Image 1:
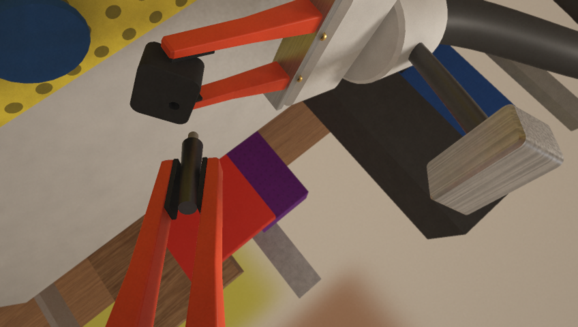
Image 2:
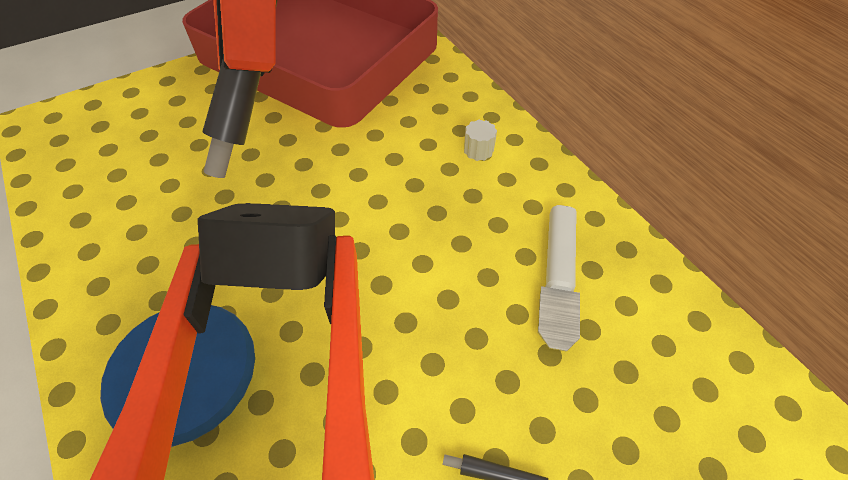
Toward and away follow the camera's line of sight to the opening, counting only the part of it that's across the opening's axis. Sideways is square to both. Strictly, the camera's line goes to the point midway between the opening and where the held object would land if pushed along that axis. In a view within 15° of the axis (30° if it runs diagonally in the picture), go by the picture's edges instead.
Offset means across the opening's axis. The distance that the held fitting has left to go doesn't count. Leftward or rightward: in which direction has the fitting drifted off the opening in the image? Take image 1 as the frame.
Rightward

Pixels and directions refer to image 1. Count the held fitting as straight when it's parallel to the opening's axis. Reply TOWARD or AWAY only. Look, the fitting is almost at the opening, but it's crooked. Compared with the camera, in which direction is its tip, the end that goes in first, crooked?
AWAY

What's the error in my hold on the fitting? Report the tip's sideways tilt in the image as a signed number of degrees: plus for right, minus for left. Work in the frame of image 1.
-1.6°

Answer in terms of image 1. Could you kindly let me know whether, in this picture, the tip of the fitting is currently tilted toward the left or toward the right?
The tip is tilted toward the left.

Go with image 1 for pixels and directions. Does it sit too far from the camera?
Yes.

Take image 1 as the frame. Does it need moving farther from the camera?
No.

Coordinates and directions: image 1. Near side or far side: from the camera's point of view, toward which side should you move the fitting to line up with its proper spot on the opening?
Near side
